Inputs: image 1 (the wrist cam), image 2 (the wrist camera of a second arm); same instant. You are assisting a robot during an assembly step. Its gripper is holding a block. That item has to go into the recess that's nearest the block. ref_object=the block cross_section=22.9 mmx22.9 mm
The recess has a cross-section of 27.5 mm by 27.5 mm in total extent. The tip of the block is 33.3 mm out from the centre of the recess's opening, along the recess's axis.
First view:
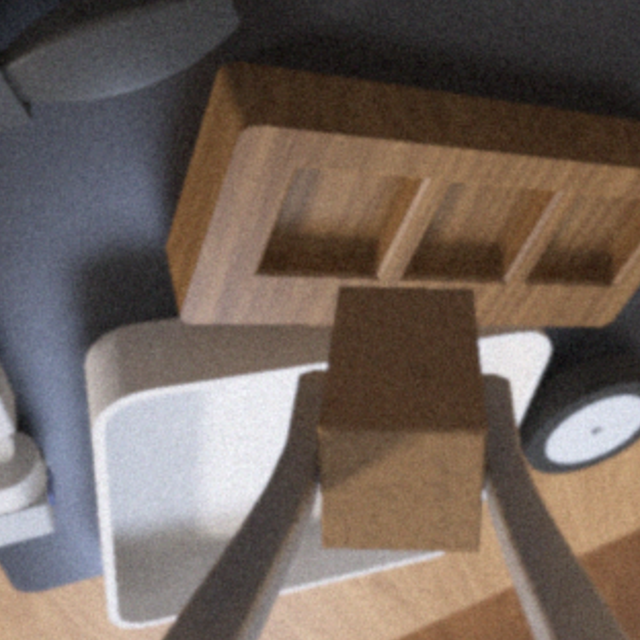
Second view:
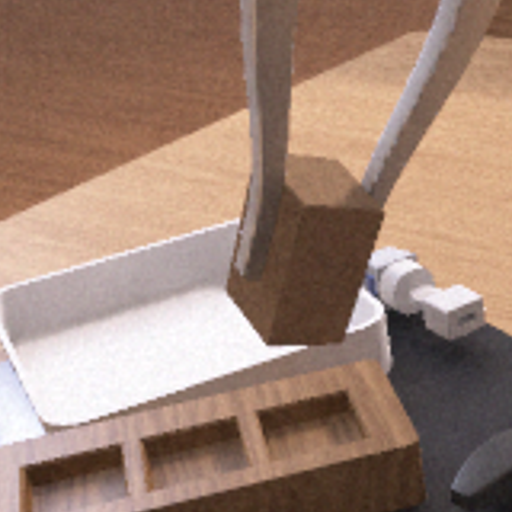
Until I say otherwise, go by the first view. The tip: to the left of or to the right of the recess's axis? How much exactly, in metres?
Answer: Right, 0.003 m
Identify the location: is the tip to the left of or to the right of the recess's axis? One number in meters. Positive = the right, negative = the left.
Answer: 0.003
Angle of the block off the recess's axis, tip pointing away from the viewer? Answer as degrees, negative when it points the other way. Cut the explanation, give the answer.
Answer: 23
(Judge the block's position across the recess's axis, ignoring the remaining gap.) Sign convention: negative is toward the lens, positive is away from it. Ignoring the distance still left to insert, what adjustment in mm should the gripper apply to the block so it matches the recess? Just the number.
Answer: 2
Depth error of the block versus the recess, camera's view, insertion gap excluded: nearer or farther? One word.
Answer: nearer
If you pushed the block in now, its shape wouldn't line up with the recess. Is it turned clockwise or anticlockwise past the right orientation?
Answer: It's turned anticlockwise past it.
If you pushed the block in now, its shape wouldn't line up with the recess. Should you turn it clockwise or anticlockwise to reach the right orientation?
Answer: Turn it clockwise.
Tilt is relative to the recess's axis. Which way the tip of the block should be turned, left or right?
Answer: It should be turned to the left.
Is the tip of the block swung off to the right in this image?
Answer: Yes.
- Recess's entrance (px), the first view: (341, 227)
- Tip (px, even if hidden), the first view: (404, 341)
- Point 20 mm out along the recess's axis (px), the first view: (370, 299)
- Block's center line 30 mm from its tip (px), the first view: (402, 458)
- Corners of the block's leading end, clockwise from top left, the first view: (342, 286), (469, 289), (463, 392), (344, 389)
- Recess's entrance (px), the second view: (310, 424)
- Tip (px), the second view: (284, 319)
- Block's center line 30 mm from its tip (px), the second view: (314, 209)
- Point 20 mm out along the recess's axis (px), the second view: (295, 359)
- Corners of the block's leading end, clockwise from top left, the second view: (227, 294), (299, 294), (339, 344), (267, 347)
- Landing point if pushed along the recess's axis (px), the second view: (309, 431)
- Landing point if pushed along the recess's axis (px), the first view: (351, 214)
